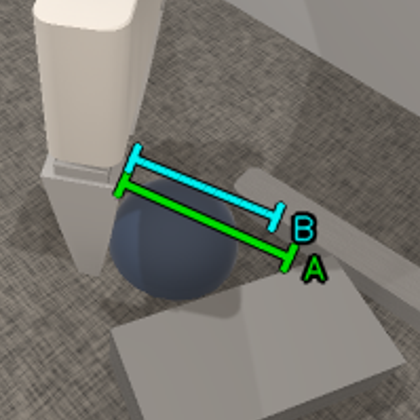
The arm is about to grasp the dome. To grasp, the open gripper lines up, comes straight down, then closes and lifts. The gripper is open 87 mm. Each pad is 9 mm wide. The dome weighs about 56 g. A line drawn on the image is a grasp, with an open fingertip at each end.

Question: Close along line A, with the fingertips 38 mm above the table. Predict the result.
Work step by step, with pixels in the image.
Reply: Open fingertips: (123, 183) and (289, 257)
Way in: clear.
Between the pads: nothing. They close 3 mm short of it.
Answer: The fingers miss it, and close on air.
